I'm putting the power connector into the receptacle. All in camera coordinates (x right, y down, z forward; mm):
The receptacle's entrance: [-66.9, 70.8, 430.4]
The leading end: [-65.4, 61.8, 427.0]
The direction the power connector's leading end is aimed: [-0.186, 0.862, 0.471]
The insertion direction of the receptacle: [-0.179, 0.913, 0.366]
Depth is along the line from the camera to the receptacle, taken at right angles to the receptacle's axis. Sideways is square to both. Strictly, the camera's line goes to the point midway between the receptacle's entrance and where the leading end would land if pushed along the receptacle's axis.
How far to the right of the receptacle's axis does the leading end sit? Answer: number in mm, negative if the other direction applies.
-0.3
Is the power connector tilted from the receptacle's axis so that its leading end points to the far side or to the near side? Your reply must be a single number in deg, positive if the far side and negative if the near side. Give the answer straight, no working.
6.7
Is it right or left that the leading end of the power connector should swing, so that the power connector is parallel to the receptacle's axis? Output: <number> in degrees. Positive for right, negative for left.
0.1
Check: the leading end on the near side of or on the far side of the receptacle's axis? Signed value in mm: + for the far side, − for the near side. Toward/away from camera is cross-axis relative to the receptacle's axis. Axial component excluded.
0.1
